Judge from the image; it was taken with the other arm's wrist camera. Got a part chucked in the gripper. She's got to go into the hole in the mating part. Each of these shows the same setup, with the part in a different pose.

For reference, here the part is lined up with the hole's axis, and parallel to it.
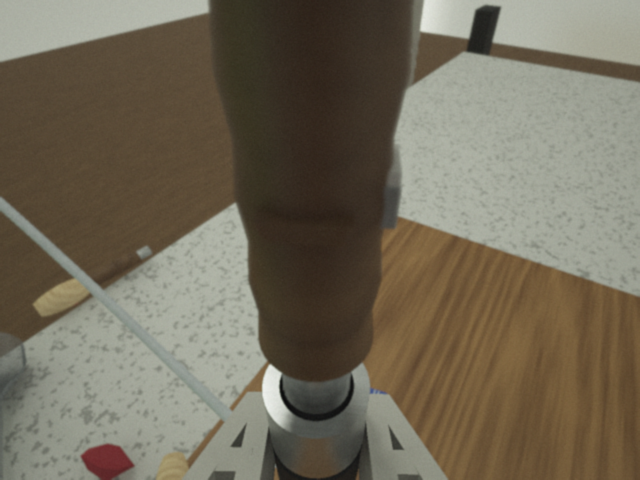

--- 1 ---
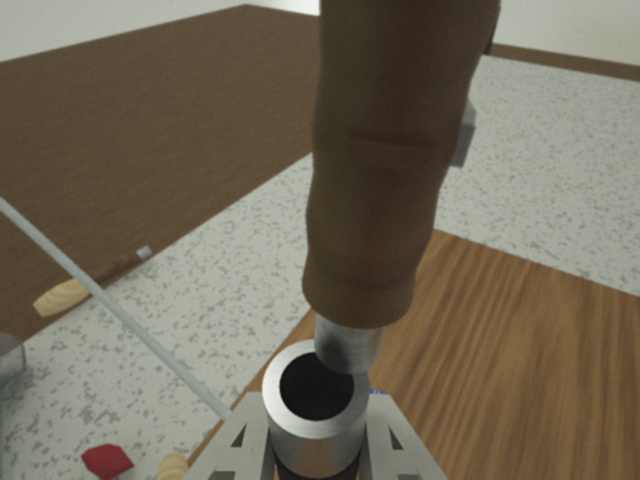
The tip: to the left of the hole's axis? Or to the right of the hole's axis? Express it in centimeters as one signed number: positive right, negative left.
+0.33
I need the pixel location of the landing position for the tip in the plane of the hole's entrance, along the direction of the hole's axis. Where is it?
[345, 359]
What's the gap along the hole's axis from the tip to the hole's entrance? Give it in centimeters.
0.26 cm

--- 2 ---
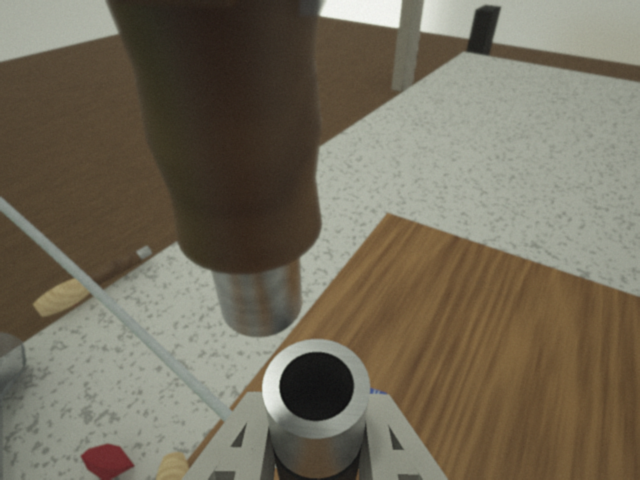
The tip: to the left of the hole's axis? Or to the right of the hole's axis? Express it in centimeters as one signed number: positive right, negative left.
-0.49
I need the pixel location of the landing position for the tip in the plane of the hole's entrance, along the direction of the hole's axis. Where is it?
[273, 378]
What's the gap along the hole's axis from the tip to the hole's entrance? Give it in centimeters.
1.28 cm

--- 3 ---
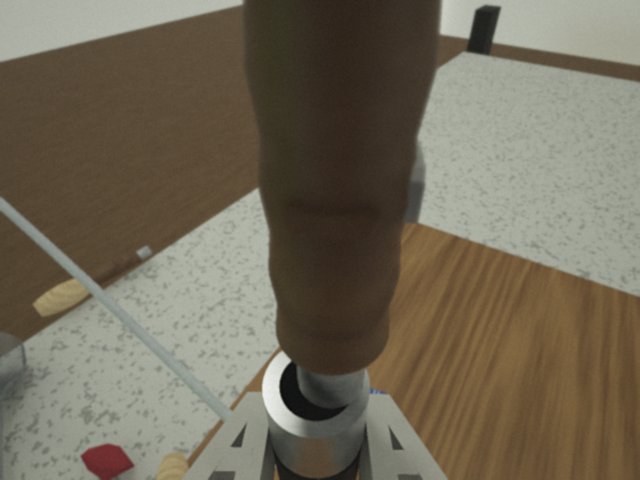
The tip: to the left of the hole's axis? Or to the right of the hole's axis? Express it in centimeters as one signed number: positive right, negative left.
+0.16
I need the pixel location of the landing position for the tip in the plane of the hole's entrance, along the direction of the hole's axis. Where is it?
[330, 378]
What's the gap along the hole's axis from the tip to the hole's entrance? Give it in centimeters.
0.01 cm

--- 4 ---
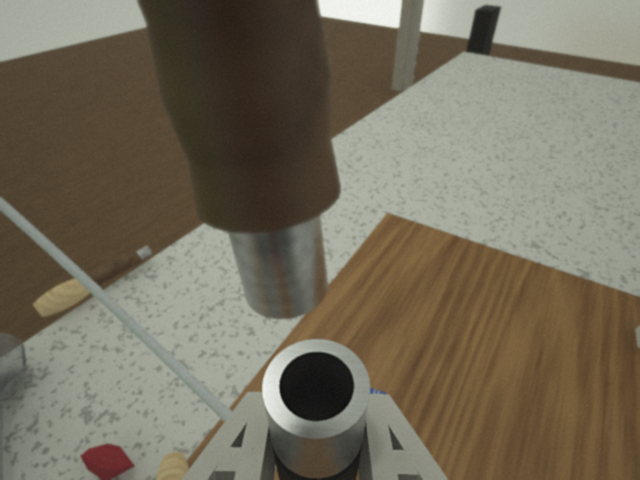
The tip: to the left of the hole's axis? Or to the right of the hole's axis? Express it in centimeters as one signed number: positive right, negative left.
-0.25
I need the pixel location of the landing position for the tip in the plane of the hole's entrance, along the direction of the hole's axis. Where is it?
[294, 378]
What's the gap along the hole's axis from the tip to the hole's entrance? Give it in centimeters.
1.49 cm

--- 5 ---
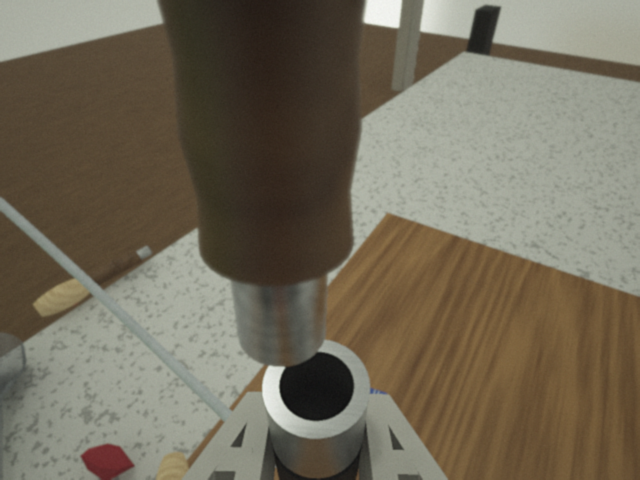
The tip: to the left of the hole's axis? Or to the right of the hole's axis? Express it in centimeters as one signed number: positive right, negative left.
-0.31
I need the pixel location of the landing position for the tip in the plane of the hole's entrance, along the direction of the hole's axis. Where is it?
[290, 408]
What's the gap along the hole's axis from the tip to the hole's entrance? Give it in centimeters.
1.34 cm

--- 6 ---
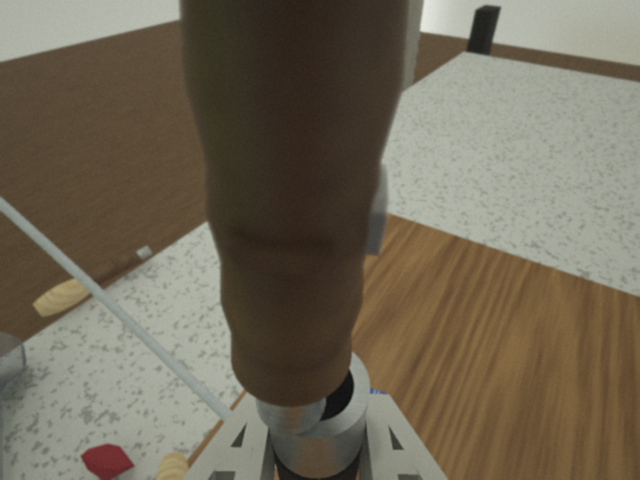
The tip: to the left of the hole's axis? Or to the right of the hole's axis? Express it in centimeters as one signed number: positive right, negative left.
-0.29
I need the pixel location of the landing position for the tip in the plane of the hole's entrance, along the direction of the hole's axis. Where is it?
[291, 402]
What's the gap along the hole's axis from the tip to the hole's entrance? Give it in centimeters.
0.04 cm

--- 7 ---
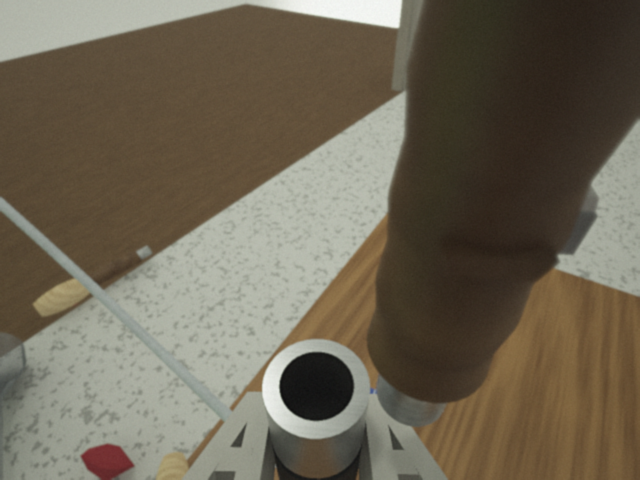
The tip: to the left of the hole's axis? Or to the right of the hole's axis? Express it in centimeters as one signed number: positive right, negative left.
+1.05
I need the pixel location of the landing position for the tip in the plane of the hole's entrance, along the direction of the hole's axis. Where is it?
[409, 396]
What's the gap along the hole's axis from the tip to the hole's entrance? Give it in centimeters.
0.08 cm
